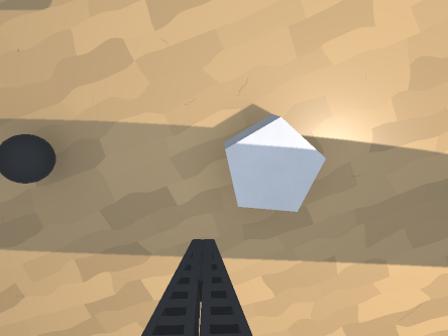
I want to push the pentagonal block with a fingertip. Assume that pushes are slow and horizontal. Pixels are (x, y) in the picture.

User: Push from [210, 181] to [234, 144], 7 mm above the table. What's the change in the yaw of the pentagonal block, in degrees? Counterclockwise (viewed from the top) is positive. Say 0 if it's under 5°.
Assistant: -16
